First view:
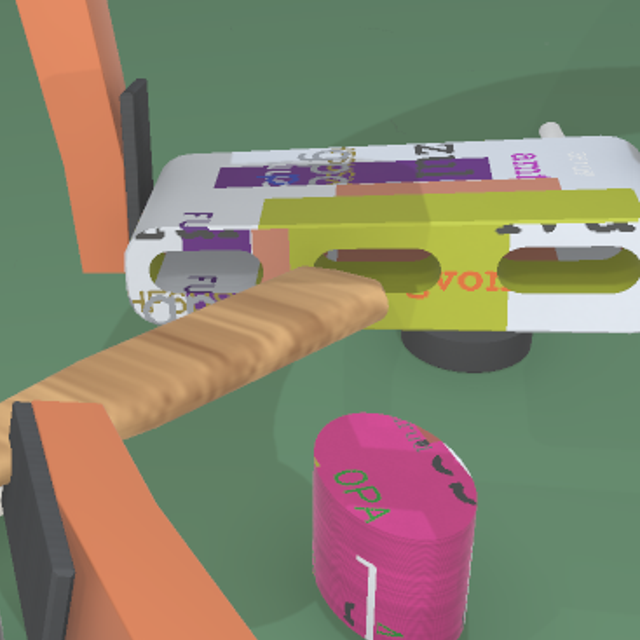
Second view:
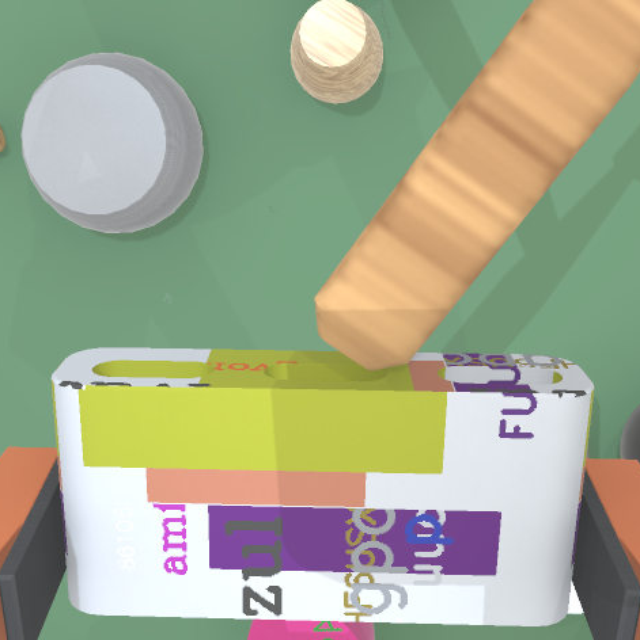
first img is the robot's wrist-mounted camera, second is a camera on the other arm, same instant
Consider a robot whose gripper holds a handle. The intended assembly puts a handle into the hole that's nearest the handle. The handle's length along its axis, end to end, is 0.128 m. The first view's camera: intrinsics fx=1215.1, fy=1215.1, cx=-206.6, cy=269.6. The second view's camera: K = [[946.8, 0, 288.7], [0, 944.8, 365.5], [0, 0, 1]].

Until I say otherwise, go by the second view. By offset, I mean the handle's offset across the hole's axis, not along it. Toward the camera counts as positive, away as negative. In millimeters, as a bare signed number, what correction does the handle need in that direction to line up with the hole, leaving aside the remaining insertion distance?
1.2
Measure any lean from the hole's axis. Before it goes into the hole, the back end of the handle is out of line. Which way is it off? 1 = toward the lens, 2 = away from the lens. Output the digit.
1
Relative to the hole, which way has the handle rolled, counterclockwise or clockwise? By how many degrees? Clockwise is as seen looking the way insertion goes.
1° clockwise
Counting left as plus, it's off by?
-2.9 mm
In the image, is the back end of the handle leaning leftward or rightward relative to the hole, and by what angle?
Rightward, 34°
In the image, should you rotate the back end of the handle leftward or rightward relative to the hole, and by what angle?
Leftward, 34°
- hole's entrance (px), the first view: x=375, y=271
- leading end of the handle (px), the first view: x=354, y=285
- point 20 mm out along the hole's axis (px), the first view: x=374, y=328
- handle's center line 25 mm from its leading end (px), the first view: x=246, y=334
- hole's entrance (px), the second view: x=325, y=371
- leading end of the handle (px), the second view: x=346, y=350
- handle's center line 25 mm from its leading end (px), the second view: x=451, y=213
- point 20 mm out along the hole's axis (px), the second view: x=328, y=237
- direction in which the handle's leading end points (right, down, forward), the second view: [-0.56, 0.75, 0.35]
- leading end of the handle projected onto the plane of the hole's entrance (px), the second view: x=345, y=369
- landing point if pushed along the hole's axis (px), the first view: x=354, y=277
